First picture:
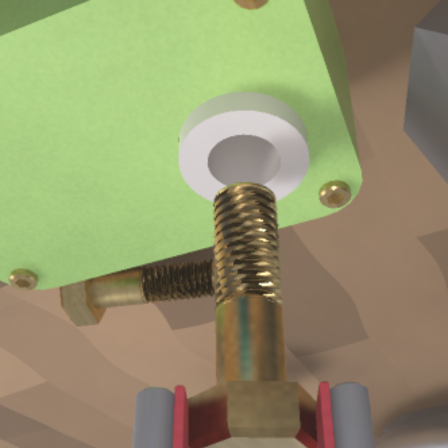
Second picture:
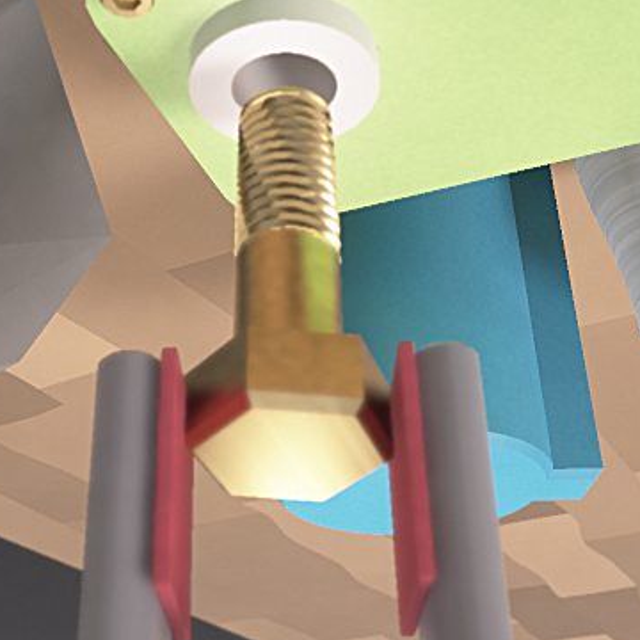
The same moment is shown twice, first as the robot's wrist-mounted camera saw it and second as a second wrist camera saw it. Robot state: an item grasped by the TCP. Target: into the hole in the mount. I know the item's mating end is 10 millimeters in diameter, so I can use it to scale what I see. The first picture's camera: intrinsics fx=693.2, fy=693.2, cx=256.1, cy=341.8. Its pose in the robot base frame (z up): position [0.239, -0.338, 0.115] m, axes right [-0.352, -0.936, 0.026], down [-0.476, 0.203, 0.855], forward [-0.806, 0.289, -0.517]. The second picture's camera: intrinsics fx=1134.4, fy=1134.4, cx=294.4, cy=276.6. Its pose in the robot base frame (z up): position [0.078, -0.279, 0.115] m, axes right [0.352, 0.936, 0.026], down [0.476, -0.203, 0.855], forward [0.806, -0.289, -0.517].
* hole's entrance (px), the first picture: (244, 162)
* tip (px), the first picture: (245, 199)
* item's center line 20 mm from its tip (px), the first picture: (249, 317)
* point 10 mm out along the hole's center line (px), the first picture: (245, 211)
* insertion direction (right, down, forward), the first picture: [-0.03, -0.86, 0.52]
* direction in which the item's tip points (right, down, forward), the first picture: [-0.04, -0.92, 0.39]
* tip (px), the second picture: (285, 120)
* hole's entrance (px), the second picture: (284, 88)
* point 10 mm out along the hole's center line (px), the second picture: (286, 163)
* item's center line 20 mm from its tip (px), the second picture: (287, 270)
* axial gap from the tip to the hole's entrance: 5.9 mm
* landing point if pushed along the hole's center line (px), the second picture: (284, 76)
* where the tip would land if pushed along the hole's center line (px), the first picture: (244, 171)
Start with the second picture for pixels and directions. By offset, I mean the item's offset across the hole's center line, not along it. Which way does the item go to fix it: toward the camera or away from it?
Away from the camera, 1.9 mm.
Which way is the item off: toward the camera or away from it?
Toward the camera, 1.9 mm.
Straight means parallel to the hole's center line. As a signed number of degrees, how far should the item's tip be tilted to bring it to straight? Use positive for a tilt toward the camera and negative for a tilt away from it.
+8°
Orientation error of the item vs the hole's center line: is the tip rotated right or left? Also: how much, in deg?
1° right
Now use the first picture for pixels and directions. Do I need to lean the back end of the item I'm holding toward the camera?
Yes.
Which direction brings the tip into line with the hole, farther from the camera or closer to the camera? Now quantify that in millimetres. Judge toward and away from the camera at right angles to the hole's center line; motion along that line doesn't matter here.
1.9 mm closer
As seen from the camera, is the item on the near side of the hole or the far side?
far
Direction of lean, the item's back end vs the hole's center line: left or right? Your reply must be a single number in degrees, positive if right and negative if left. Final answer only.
1
